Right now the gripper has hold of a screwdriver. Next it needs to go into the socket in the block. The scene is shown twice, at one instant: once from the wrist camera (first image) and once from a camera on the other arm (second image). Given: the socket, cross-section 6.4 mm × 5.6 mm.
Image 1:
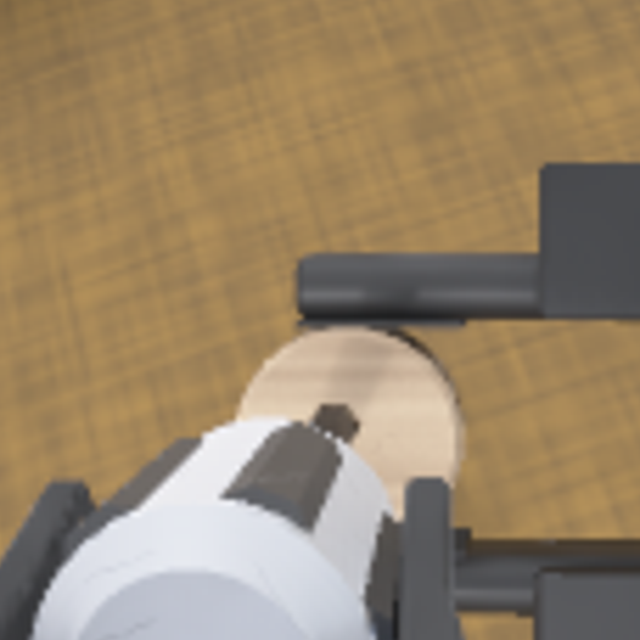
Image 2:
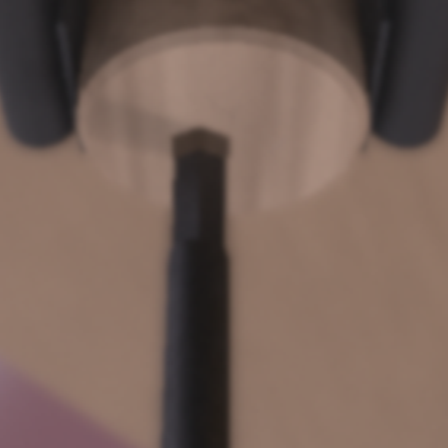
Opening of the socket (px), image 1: (334, 426)
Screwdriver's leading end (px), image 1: (333, 428)
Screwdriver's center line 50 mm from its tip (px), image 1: (291, 506)
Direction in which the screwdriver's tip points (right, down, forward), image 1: [0.00, -0.24, 0.97]
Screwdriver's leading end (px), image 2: (200, 165)
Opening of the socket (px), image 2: (200, 147)
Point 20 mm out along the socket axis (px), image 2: (197, 337)
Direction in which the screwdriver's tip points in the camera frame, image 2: [0.02, -0.74, 0.68]
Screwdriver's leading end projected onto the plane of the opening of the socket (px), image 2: (200, 147)
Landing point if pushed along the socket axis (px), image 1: (334, 426)
